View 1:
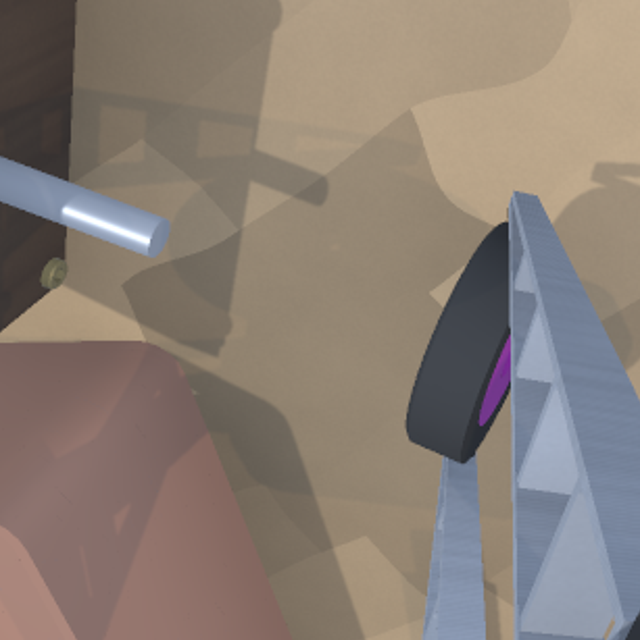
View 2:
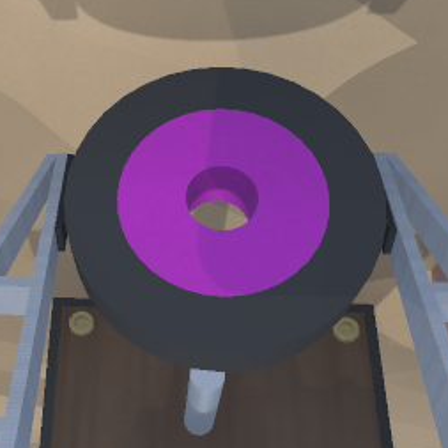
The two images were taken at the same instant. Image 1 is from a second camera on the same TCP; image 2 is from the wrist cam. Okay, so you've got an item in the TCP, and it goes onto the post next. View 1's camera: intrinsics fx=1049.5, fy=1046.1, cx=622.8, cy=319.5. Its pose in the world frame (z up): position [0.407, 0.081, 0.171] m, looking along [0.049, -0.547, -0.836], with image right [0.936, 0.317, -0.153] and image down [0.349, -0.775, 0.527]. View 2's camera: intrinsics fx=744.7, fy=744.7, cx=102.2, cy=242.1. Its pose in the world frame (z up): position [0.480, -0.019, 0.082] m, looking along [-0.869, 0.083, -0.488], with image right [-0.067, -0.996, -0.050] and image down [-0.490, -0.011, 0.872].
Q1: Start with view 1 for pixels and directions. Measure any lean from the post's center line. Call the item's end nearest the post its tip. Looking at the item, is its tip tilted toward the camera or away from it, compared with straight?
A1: away
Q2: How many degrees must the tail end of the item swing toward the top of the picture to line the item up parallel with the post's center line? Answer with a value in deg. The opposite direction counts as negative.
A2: +3
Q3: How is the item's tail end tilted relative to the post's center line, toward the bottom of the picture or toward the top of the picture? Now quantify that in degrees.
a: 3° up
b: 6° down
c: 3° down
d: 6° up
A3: c
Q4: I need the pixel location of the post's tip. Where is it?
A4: (159, 238)
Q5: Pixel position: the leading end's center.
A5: (459, 329)
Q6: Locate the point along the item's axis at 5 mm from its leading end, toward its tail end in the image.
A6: (486, 341)
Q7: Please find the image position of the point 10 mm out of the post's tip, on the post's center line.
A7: (217, 260)
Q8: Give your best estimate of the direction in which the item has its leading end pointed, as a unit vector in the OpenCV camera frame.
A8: [-0.92, -0.39, 0.04]
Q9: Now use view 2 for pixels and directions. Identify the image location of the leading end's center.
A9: (217, 230)
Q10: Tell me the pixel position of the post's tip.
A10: (207, 374)
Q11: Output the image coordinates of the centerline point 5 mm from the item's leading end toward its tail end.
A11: (219, 214)
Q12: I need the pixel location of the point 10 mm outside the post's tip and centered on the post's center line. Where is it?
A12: (211, 355)
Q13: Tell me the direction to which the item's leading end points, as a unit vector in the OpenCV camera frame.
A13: [0.08, 0.40, 0.91]
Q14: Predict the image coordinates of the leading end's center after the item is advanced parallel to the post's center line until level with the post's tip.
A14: (197, 359)
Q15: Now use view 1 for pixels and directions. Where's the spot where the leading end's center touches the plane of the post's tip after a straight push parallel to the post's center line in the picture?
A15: (169, 220)
